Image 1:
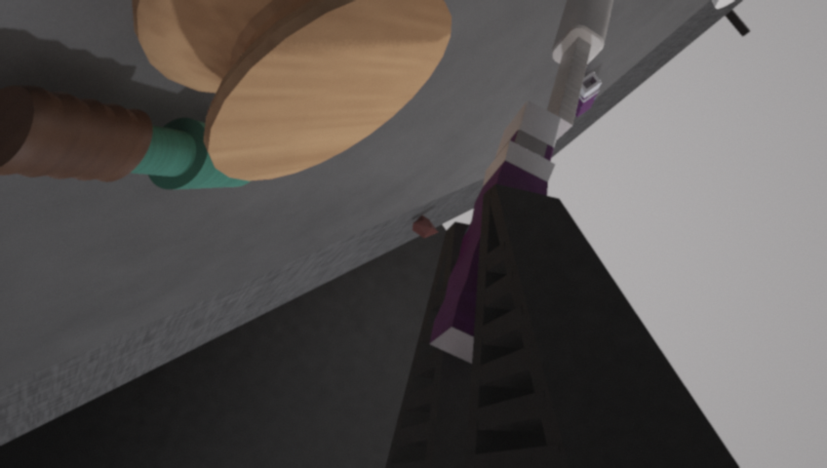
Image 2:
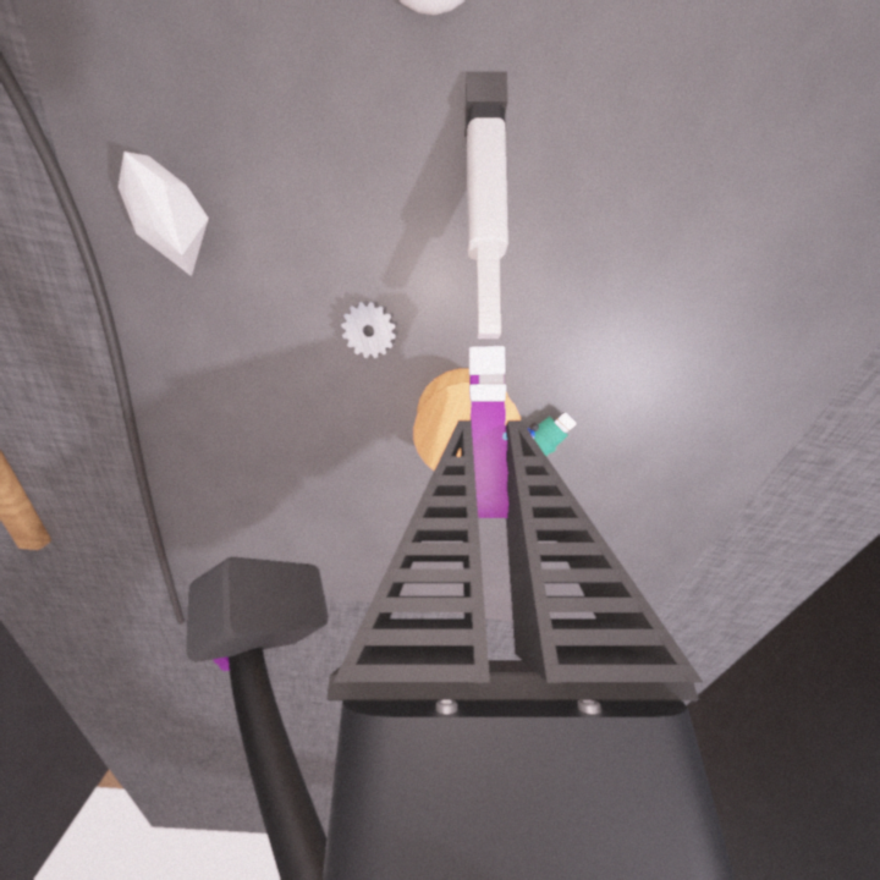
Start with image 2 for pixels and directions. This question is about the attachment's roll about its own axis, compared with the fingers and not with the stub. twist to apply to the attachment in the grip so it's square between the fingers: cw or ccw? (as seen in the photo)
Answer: cw
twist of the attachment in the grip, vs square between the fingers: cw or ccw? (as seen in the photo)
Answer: ccw
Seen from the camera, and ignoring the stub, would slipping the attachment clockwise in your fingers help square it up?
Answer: Yes
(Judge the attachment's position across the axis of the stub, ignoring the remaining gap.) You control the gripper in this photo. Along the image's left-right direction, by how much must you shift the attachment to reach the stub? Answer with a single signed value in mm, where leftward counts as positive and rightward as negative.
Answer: -1 mm
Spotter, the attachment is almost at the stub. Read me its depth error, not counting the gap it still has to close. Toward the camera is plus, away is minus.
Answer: -7 mm
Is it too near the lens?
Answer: No
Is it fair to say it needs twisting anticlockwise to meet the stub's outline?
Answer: No
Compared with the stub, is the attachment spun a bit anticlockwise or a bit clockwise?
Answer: anticlockwise
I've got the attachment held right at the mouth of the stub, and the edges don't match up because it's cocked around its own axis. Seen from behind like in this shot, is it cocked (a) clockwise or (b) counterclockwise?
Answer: b
